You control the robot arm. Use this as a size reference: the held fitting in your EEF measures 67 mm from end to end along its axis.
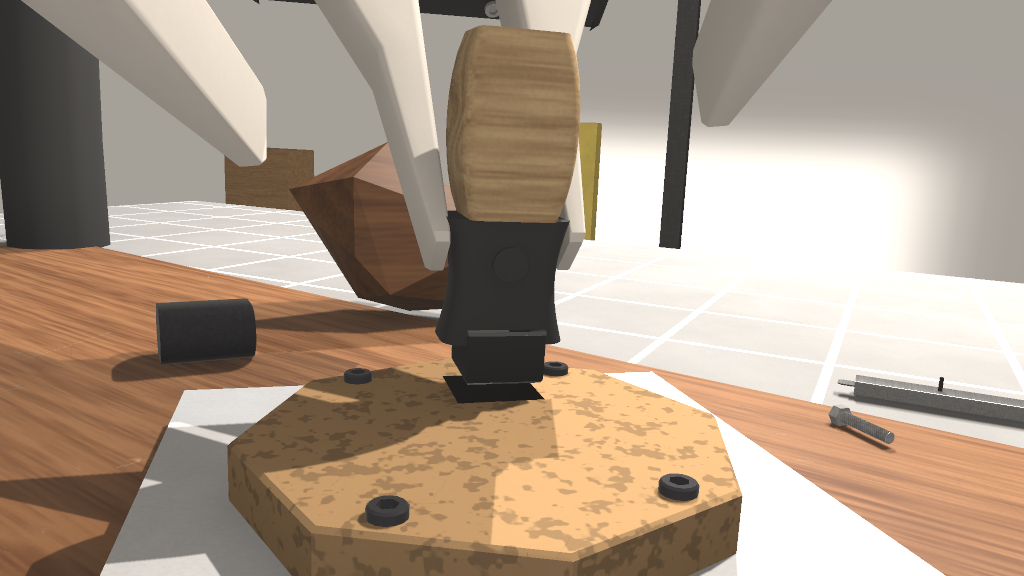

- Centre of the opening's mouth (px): [491, 387]
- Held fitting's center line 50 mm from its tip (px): [510, 125]
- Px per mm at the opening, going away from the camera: 1.5
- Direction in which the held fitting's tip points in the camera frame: [-0.06, 0.97, 0.22]
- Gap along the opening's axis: 4 mm
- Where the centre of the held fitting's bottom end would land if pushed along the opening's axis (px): [494, 389]
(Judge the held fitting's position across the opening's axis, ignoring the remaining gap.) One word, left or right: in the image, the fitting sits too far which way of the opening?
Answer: right
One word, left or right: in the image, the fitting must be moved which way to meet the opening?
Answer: left
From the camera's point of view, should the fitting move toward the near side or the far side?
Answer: Toward the far side.
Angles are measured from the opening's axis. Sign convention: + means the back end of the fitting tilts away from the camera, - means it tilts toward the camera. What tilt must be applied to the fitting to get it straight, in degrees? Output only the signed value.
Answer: +2
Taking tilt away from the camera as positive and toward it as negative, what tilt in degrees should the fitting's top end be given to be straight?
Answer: +2°
